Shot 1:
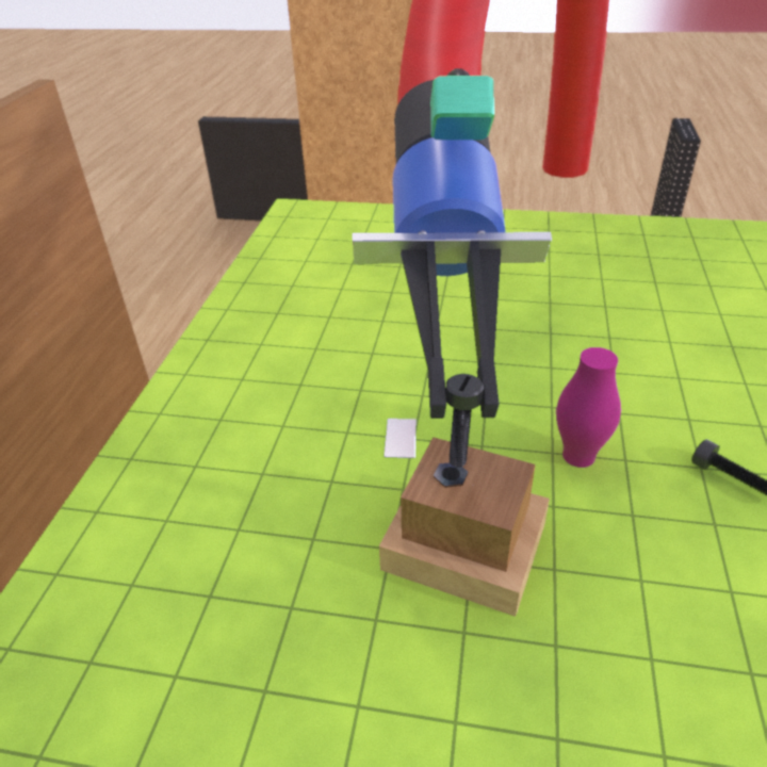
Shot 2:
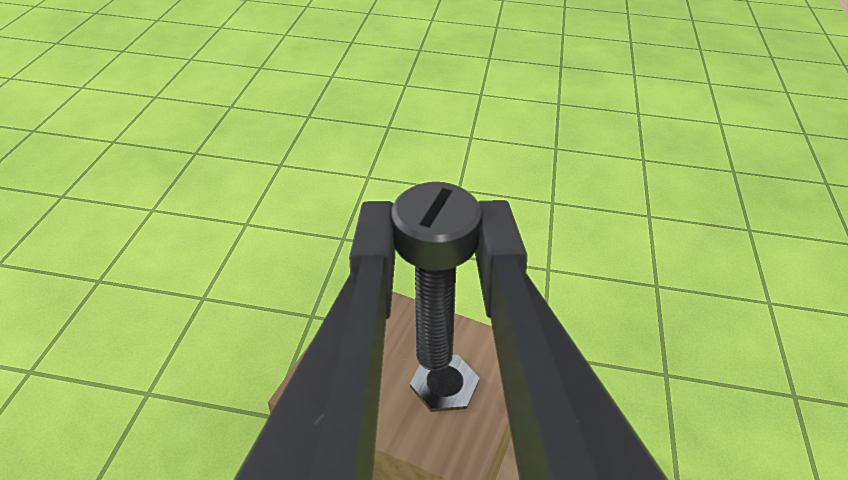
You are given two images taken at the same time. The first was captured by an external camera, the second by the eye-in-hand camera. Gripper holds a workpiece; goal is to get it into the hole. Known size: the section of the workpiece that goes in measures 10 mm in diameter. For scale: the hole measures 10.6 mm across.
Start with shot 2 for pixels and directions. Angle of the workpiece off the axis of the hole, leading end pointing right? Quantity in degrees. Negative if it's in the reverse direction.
2
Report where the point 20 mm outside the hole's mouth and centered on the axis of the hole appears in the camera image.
(448, 336)
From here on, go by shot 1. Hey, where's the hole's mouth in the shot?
(450, 473)
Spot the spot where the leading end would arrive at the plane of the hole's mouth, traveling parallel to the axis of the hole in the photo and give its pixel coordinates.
(456, 474)
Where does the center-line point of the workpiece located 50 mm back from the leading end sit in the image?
(464, 390)
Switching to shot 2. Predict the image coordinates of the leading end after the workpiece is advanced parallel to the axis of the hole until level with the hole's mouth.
(433, 378)
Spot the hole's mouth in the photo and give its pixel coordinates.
(444, 380)
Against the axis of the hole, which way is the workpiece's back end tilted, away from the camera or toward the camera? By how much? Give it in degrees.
toward, 1 deg
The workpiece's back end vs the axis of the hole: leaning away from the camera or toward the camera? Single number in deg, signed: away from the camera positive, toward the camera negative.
-1
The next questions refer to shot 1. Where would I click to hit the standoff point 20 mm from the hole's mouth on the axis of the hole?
(451, 448)
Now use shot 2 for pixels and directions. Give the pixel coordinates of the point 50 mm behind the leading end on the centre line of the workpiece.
(436, 221)
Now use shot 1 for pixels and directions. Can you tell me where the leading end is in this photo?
(457, 461)
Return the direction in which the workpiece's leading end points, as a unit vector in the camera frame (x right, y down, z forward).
[0.00, 0.79, 0.61]
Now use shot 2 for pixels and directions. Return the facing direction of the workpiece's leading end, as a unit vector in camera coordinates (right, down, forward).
[0.00, 0.71, 0.70]
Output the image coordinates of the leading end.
(434, 356)
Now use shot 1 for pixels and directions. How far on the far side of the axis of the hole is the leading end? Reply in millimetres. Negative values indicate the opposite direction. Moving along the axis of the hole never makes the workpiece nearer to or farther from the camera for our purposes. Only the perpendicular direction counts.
-0.3
